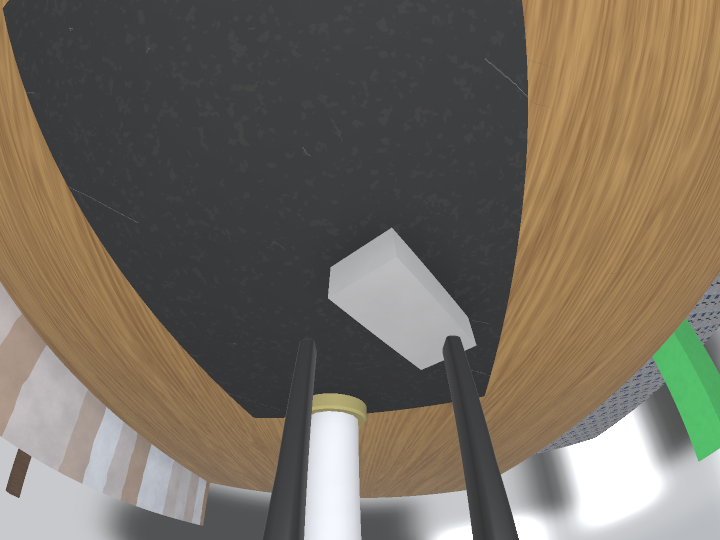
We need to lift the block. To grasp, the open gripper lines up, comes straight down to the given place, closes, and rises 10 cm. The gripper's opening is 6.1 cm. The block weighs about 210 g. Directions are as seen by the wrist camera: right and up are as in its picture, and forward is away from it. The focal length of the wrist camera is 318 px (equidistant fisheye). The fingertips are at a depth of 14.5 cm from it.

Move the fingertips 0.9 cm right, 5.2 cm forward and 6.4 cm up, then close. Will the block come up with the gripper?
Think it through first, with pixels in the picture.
Open fingertips: [341, 224] and [437, 224]
Their height above the table: 1.6 cm
Way in: clear.
Between the pads: nothing. They close 0.6 cm to the side of it.
Answer: No.

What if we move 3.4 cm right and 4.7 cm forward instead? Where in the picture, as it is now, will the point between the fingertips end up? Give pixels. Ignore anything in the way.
[430, 326]

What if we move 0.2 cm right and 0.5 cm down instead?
[384, 355]

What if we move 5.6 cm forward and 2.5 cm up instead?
[375, 285]

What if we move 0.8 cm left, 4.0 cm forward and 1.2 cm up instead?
[363, 310]

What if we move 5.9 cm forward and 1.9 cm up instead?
[375, 295]

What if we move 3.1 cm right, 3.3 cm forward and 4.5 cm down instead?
[427, 403]

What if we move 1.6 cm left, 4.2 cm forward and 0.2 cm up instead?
[348, 326]

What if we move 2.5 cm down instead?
[380, 394]
